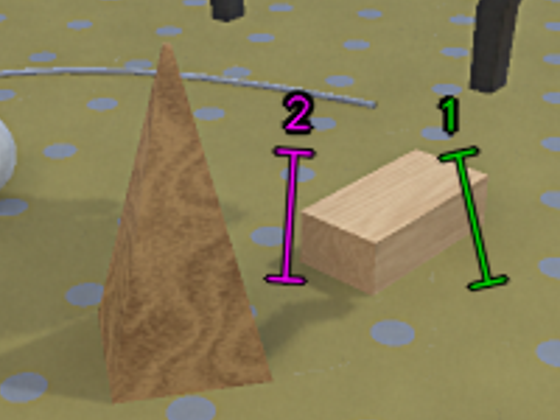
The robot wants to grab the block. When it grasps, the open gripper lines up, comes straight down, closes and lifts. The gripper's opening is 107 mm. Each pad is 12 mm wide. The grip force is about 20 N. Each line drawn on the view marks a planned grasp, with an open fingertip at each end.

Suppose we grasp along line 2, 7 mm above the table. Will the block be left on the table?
Yes
